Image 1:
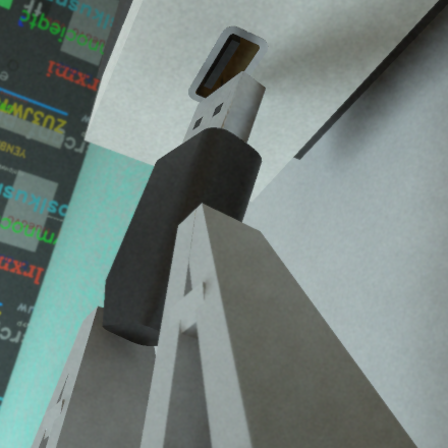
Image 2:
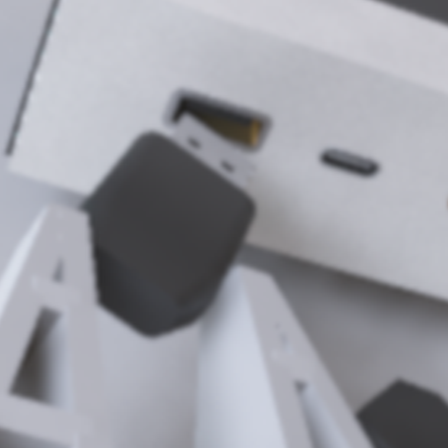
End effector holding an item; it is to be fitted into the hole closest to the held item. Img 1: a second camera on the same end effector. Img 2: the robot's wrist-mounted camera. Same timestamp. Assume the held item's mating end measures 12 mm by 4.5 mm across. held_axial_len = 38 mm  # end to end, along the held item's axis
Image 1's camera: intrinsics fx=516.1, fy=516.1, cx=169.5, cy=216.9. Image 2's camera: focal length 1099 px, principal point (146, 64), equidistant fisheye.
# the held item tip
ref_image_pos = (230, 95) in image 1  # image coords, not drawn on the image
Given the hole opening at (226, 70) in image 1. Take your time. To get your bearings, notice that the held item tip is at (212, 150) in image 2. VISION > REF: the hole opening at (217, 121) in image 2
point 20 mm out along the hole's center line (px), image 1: (221, 163)
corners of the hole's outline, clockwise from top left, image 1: (231, 32), (261, 46), (221, 104), (194, 93)
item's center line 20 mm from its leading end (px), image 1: (188, 207)
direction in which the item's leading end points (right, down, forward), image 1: [0.33, -0.85, 0.40]
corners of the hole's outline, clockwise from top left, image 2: (180, 94), (266, 121), (253, 148), (168, 122)
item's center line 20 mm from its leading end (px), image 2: (170, 215)
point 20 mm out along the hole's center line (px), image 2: (211, 216)
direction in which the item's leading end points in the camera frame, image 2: [0.31, -0.32, 0.89]
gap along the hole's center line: 5.3 mm
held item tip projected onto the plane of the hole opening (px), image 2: (214, 126)
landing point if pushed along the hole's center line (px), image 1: (231, 73)
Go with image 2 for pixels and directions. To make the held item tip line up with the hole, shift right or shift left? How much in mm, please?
right, 0.4 mm
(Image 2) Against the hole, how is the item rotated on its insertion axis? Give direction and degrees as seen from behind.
Clockwise 11°
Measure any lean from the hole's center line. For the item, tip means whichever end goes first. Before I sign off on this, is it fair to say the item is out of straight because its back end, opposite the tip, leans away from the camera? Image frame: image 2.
No
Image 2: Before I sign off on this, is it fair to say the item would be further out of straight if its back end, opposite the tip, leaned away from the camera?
No
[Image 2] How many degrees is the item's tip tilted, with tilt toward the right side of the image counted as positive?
13°
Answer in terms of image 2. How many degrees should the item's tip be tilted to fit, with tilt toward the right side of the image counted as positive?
-13°
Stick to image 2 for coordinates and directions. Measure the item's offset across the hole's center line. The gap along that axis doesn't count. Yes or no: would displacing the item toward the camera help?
Yes
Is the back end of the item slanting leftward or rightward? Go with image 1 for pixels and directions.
It slants leftward.
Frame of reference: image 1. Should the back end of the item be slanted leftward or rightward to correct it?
It should be slanted rightward.
